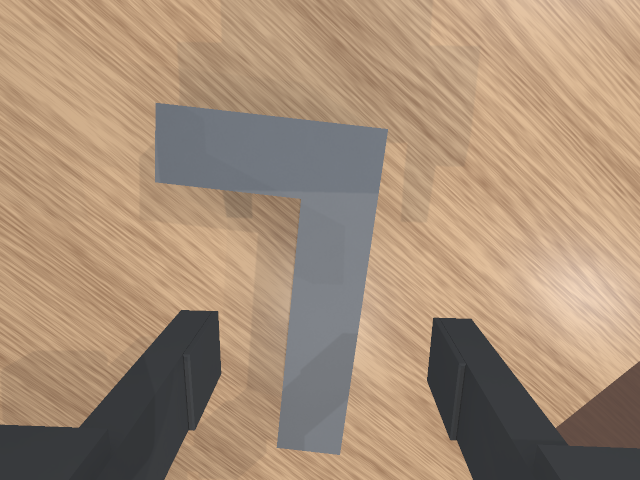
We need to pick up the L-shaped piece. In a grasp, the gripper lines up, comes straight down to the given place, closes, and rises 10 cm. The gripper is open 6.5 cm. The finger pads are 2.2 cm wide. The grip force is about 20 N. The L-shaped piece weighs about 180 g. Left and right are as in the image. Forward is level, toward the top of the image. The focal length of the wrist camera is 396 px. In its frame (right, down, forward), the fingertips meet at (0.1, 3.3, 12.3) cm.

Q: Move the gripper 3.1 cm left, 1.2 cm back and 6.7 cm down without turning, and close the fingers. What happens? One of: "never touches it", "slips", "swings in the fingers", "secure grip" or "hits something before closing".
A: hits something before closing

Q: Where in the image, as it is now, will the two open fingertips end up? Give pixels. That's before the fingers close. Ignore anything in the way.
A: (195, 295) and (329, 299)

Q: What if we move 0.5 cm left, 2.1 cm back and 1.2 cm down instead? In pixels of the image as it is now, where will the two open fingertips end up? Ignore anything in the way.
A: (220, 377) and (403, 384)

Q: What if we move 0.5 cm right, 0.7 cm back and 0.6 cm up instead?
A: (233, 373) and (451, 380)

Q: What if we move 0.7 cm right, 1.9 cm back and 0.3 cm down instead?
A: (247, 391) and (445, 398)

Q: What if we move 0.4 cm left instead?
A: (207, 342) and (416, 349)
